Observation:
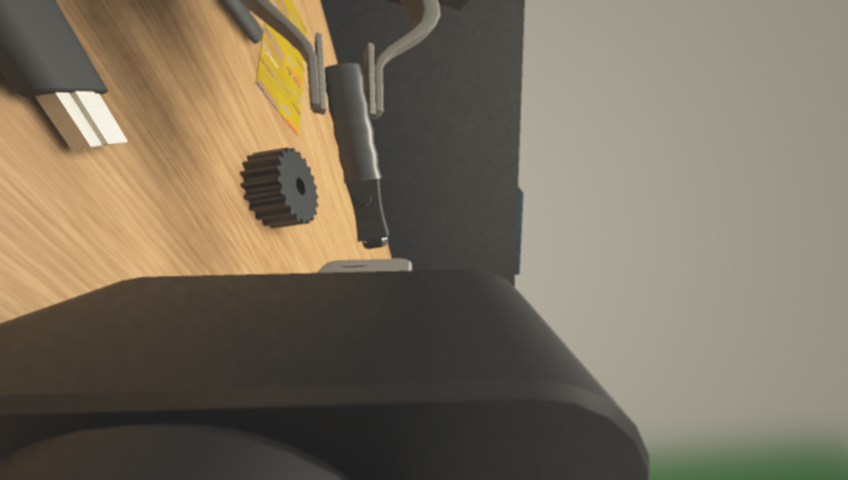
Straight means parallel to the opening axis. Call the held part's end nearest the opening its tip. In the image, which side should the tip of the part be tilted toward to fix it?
Left
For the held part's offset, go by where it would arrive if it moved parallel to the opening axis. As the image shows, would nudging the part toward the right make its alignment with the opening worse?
Yes
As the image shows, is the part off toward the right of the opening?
Yes
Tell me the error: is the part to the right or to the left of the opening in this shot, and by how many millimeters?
To the right, 11 millimeters
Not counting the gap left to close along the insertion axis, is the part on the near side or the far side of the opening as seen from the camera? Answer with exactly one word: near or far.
near
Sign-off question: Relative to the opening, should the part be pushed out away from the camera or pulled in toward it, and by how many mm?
Out away from the camera, 5 mm
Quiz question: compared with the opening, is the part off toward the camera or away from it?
Toward it
